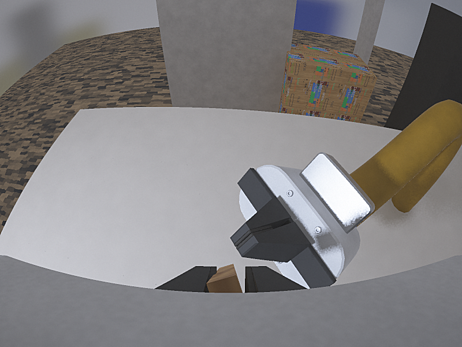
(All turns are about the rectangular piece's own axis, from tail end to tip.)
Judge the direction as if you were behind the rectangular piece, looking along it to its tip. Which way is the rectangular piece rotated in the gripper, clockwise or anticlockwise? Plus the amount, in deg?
Anticlockwise, 17 degrees
